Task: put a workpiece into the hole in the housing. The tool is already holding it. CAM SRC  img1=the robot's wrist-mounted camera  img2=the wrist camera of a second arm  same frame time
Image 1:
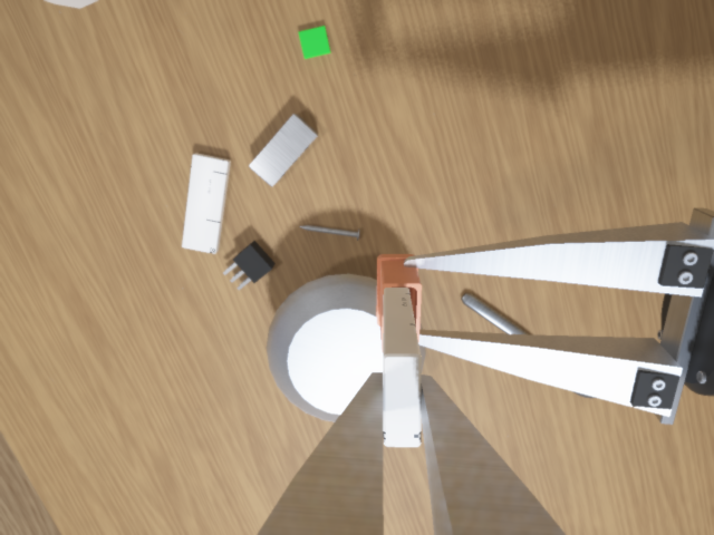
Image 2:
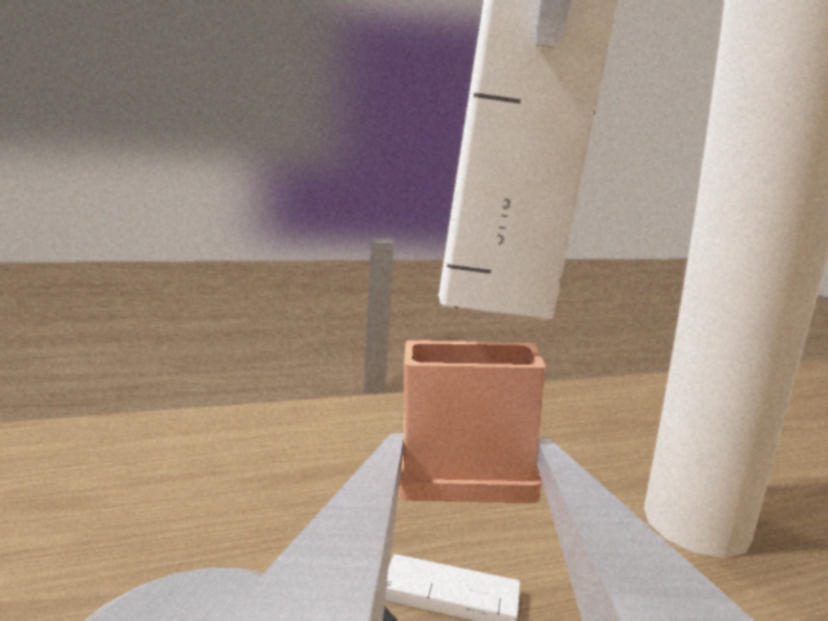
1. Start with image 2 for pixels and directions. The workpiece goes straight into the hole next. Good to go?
No. Tilt the workpiece's tail end 7° left and 3° towards the camera, pivoting on its leading end. Move the workpiece 4.7 mm left and 3.1 mm towards the camera. Then push it straight in.
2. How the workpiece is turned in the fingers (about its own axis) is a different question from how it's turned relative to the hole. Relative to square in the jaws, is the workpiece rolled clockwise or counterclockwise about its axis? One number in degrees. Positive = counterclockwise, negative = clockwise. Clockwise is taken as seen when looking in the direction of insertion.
4
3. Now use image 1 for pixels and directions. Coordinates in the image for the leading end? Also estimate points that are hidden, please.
[396, 319]
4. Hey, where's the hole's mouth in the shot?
[401, 319]
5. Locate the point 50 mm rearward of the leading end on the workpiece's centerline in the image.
[399, 368]
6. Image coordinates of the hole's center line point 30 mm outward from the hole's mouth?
[406, 353]
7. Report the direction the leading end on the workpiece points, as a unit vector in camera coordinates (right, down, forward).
[0.05, -0.21, 0.98]
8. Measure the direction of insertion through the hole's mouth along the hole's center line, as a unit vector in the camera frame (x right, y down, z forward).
[0.02, -0.32, 0.95]
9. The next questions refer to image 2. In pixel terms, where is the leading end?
[494, 308]
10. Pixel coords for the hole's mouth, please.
[472, 353]
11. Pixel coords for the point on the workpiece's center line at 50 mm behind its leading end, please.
[533, 91]
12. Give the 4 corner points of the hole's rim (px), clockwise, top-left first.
[412, 343], [529, 345], [538, 364], [411, 362]
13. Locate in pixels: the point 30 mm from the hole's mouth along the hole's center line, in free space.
[478, 231]
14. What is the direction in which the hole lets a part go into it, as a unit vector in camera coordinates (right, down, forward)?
[-0.01, 0.95, 0.30]
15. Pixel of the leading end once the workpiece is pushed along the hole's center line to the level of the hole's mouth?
[492, 350]
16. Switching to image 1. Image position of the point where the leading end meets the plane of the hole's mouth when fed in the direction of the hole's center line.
[395, 308]
